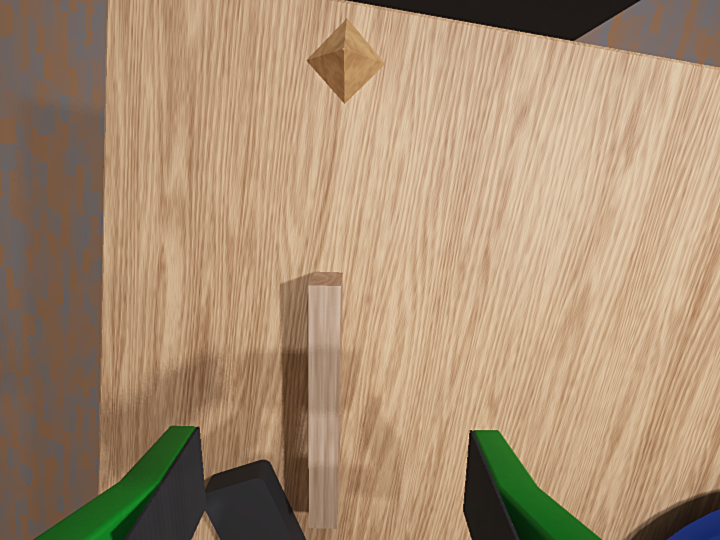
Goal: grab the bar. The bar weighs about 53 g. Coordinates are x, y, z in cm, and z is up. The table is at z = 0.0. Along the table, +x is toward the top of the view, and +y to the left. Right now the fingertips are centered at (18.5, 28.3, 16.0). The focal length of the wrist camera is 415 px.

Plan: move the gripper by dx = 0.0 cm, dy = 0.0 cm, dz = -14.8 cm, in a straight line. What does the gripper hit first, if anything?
Nothing

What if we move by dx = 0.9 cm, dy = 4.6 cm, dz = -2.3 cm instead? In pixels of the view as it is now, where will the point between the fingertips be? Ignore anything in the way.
(184, 388)

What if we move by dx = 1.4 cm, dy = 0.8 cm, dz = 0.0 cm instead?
(301, 419)
